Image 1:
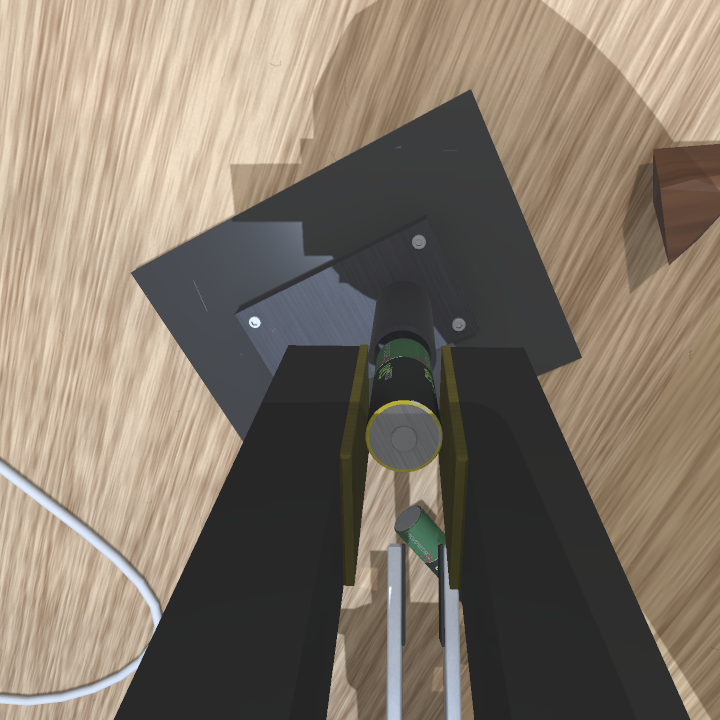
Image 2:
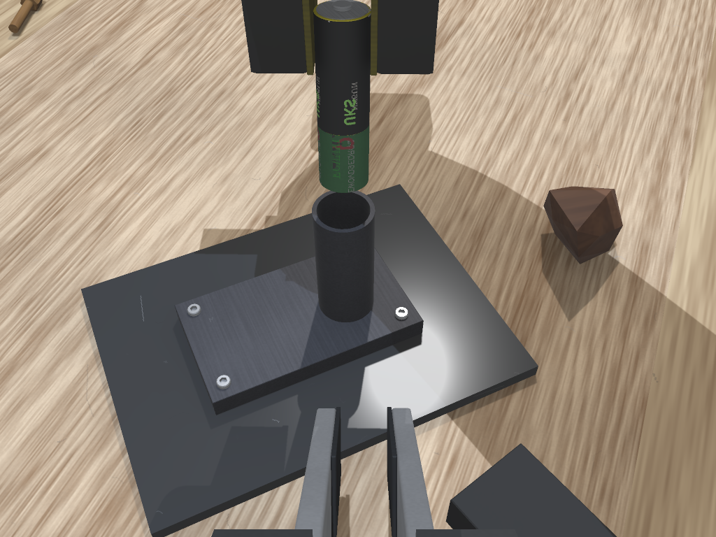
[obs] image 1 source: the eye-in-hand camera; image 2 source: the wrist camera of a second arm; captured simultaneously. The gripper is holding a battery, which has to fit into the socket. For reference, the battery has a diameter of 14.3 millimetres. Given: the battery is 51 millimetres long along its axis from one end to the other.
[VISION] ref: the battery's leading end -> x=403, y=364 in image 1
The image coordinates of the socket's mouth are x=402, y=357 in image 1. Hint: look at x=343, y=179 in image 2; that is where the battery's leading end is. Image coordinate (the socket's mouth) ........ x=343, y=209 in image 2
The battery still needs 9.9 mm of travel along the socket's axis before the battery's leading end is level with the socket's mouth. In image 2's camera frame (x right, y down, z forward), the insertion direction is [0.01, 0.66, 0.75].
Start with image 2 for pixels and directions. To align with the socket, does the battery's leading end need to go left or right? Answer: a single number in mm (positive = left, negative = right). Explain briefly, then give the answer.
Leading end at x=343, y=179, socket at x=343, y=209
Gap along the axis ≈ 9.9 mm
Pushed straight in, it lands at x=344, y=204
Its miss has a component of 1.4 px right
Scale that way ≈ 3.34 px/mm
Offset = 1.4 / 3.34 = 0.4 mm
Final answer: +0.4
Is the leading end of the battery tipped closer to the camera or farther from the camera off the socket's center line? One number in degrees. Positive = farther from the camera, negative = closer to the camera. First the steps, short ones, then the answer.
If it were straight, the battery would be seen about 48° from end-on
It's seen about 56° from end-on
Its back end leans 56 - 48 = 8° farther from the camera, so its leading end points closer to the camera
Final answer: -8
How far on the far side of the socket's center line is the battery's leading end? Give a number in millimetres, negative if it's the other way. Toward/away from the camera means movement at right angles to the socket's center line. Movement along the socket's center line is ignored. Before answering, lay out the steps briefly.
Image 2: leading end at x=343, y=179, socket at x=343, y=209
Image 1: leading end at x=403, y=364, socket at x=402, y=357
Let g be the gap along the axis, d the offset away from image 2's camera, and s the offset to the right in image 2
s ≈ 0.4 mm
In image 2 it looks 8.7 mm out along the axis: 0.72 g + 0.69 d = 8.7
In image 1 it looks 1.9 mm out along the axis: 0.39 g - 0.92 d - 0.06 s = 1.9
Solving: g = 10.0 mm, d = 2.2 mm
Final answer: +2.2
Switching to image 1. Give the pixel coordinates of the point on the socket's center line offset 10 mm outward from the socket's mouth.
x=402, y=372
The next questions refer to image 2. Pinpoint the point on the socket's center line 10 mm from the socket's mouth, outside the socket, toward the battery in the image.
x=342, y=184
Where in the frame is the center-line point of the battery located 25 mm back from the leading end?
x=343, y=101
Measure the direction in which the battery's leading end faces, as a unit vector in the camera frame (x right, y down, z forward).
[0.00, 0.76, 0.65]
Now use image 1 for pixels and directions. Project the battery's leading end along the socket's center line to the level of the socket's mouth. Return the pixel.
x=403, y=350
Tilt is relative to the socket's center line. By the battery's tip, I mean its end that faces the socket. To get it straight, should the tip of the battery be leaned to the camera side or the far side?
Lean it 8° to the camera side.
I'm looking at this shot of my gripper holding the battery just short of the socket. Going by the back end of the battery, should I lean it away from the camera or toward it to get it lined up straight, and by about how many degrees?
Away from the camera, 8°
